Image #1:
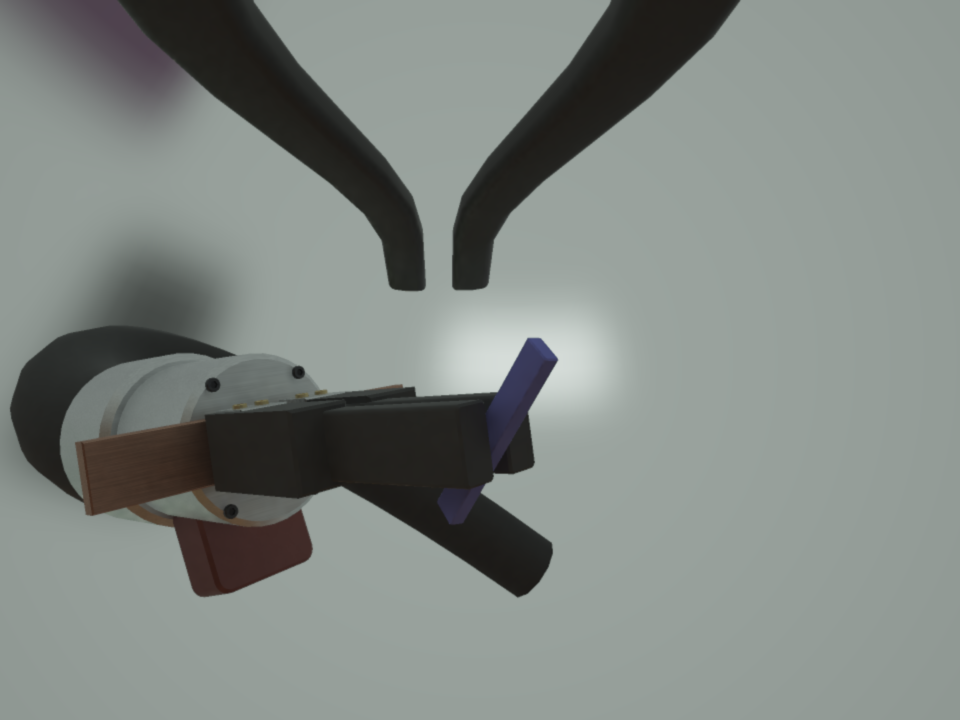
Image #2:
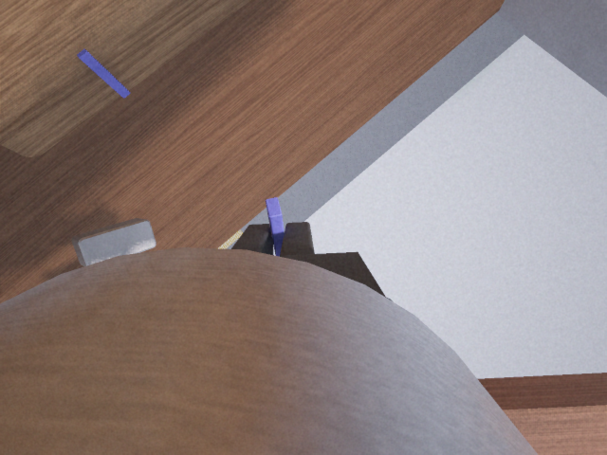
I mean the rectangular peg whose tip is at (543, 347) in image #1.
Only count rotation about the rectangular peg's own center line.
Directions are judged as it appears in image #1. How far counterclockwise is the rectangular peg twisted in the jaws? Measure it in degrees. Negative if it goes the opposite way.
-12
